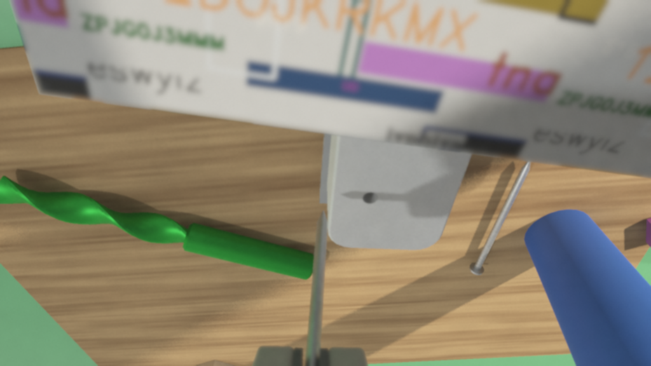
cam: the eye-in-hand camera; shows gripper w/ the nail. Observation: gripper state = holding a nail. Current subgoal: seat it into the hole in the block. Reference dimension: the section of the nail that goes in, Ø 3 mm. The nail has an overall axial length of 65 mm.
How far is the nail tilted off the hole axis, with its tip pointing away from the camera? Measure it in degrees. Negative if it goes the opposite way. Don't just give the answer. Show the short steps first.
If it were straight, the nail would be seen about 44° from end-on
It's seen about 46° from end-on
Its tail end leans 46 - 44 = 2° further from the camera, so its tip points nearer to the camera
Answer: -2
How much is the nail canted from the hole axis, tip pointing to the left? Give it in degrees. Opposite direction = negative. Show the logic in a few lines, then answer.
Tip at (323, 211)
30 mm back along its center line: (316, 305)
If it were straight, that would be at (323, 302)
The difference has a component of 7.6 px to the left
At about 4.37 px/mm, that's 7.6 / 4.37 = 1.7 mm
Its tail end leans asin(1.7 / 30) = 3° that way, so its tip points to the right
Answer: -3
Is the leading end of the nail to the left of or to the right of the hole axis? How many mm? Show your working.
Tip at (323, 211), hole at (370, 198)
Gap along the axis ≈ 7.4 mm
Pushed straight in, it lands at (323, 194)
Its miss has a component of 46.7 px to the left
Scale that way ≈ 3.33 px/mm
Offset = 46.7 / 3.33 = 14.0 mm
Answer: 14.0 mm left
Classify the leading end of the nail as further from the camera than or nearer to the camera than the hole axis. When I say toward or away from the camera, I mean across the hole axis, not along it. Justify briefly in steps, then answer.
Tip at (323, 211), hole at (370, 198)
Gap along the axis ≈ 7.4 mm
Pushed straight in, it lands at (323, 194)
Its miss has a component of 7.3 px nearer to the camera
Scale that way ≈ 2.48 px/mm
Offset = 7.3 / 2.48 = 2.9 mm
Answer: nearer
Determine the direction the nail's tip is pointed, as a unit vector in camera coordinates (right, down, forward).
[0.05, -0.67, 0.75]
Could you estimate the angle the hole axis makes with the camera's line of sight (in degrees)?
42
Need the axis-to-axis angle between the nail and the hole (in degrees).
4
